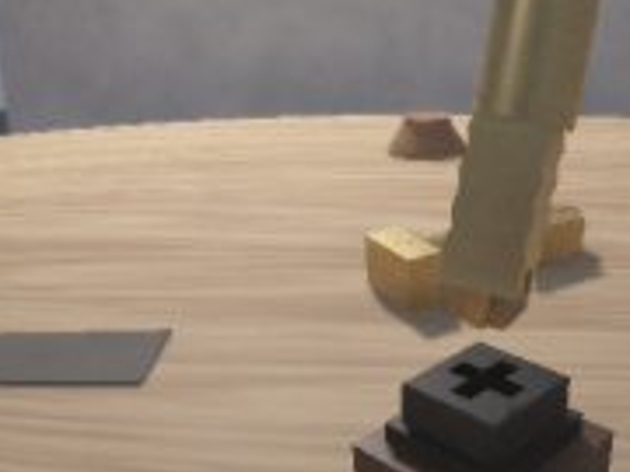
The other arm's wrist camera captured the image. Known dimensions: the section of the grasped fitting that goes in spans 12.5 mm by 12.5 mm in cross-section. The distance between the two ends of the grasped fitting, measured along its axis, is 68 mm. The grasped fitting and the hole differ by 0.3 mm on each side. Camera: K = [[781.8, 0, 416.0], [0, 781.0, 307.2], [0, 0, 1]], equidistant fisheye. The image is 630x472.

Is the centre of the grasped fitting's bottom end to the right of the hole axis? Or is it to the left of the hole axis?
left
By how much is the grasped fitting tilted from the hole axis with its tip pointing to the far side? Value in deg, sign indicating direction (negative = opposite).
-13.3
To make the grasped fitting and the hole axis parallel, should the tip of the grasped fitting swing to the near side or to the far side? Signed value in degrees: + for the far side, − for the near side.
+13.3
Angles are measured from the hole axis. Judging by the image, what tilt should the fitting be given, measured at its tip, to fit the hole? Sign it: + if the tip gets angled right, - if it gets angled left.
11.4°
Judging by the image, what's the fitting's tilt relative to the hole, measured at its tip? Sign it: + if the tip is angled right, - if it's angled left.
-11.4°
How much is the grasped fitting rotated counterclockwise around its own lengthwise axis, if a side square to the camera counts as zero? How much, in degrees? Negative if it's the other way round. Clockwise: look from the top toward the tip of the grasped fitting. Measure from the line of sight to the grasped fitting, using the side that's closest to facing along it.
-10.0
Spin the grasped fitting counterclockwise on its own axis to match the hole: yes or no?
no
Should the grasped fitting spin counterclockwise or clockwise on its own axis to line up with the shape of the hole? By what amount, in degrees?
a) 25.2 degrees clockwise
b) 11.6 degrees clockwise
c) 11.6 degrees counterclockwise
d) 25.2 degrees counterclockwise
a
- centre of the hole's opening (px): [486, 379]
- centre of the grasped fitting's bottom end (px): [480, 323]
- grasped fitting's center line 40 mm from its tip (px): [534, 61]
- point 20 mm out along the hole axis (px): [487, 262]
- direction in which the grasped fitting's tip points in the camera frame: [-0.19, 0.96, 0.22]
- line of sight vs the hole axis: 59.3 degrees
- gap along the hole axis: 10.6 mm
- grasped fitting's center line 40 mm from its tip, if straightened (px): [480, 56]
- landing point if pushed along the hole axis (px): [479, 383]
